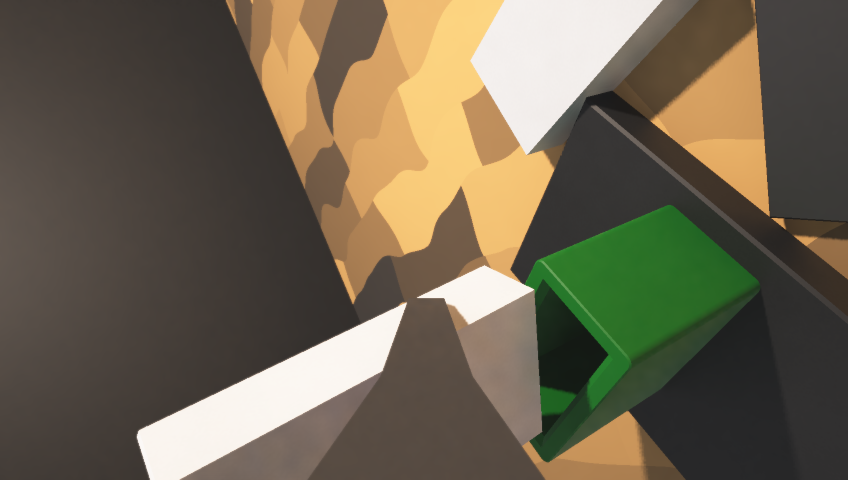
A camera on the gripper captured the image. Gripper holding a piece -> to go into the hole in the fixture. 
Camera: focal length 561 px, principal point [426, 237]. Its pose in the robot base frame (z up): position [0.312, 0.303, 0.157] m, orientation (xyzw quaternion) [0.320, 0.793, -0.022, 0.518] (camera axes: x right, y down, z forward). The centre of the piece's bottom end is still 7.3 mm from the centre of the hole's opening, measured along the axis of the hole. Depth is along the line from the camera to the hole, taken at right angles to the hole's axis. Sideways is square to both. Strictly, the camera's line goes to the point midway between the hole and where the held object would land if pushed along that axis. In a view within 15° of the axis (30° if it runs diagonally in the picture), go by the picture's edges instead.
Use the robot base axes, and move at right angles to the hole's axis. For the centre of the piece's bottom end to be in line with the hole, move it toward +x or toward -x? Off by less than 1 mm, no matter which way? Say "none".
+x
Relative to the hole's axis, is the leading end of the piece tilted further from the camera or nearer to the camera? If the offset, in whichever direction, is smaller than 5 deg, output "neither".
neither
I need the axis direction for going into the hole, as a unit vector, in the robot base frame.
[0.00, 0.00, -1.00]
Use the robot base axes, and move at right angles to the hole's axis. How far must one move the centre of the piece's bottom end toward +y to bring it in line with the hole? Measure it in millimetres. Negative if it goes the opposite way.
+7.7
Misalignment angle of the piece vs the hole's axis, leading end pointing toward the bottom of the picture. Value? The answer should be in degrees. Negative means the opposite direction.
-3
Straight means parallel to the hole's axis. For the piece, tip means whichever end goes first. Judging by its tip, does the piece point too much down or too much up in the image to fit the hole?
up
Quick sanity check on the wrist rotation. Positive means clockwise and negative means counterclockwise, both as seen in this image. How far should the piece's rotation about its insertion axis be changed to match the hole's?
28°
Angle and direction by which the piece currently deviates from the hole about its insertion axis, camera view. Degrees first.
28° counterclockwise
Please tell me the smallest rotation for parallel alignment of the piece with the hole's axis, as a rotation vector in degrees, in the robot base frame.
[3, 0, 0]
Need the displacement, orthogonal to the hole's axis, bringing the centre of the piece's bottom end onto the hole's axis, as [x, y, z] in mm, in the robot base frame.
[5.9, 7.7, 0.0]
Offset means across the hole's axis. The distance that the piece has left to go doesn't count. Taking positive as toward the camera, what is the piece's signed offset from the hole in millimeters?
+5.0 mm
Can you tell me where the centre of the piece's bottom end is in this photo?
[515, 348]
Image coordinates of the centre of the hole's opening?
[542, 370]
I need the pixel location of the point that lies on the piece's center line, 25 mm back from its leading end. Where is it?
[442, 391]
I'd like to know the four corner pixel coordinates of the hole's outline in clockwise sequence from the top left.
[545, 288], [603, 356], [539, 439], [496, 379]
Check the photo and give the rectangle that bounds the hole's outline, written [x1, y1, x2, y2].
[496, 288, 603, 439]
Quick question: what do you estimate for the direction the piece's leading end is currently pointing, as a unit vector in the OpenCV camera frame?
[0.81, -0.34, 0.48]
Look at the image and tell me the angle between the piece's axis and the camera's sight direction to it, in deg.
58
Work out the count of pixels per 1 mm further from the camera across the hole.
1.9
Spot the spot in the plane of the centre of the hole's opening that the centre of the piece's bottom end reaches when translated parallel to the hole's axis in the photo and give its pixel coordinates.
[535, 338]
